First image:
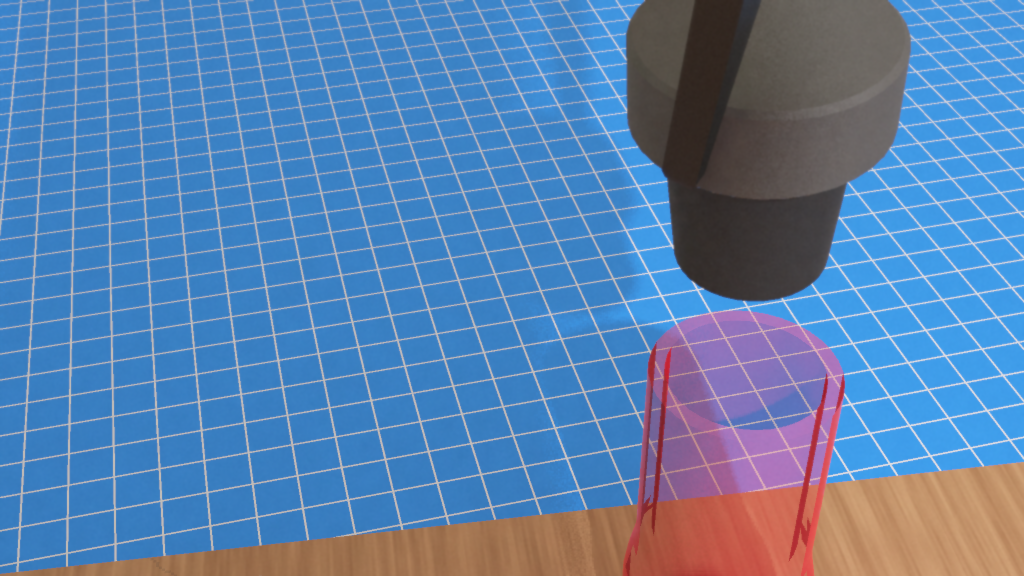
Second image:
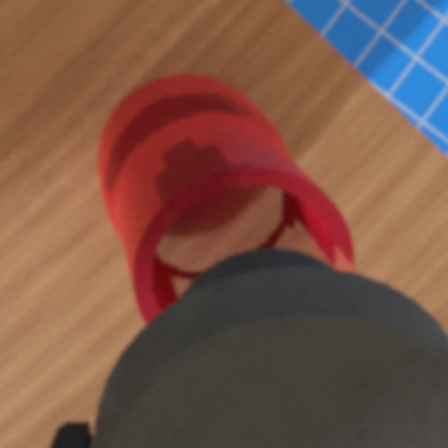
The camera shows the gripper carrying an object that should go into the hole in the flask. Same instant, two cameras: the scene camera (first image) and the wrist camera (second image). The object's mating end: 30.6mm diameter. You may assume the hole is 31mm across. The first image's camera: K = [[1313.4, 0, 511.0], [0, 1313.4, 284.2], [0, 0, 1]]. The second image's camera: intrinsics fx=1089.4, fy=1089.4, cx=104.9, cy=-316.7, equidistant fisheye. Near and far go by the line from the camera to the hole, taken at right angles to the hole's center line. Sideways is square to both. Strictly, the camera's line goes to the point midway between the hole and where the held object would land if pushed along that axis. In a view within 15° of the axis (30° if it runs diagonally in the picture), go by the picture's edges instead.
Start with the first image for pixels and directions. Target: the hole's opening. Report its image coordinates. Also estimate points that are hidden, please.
(745, 372)
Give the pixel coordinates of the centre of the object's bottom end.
(750, 247)
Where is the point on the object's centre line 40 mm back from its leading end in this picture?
(764, 58)
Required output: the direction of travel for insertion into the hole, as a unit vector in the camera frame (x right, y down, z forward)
[0.01, 0.78, 0.62]
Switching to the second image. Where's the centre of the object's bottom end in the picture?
(266, 335)
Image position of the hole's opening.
(245, 271)
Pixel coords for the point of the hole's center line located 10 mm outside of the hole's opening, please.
(256, 292)
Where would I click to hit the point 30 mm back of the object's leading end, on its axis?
(285, 433)
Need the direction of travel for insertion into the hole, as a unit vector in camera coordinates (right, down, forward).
[-0.05, 0.19, 0.98]
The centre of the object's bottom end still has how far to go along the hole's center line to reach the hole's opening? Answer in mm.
31.0 mm
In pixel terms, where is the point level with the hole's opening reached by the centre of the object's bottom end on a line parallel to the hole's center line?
(230, 265)
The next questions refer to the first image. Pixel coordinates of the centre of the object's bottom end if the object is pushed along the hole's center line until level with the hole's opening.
(733, 377)
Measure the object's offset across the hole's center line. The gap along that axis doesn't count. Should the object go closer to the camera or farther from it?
Farther
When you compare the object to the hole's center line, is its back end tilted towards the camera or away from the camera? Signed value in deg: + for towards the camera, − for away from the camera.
6.2
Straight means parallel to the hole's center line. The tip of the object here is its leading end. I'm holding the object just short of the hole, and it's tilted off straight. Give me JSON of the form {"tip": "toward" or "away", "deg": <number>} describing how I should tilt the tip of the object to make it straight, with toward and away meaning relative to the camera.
{"tip": "toward", "deg": 6.2}
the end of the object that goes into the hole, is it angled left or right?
right
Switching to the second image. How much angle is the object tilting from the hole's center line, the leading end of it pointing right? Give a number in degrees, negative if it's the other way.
6.1
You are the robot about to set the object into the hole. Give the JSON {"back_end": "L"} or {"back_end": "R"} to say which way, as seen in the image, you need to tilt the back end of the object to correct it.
{"back_end": "R"}
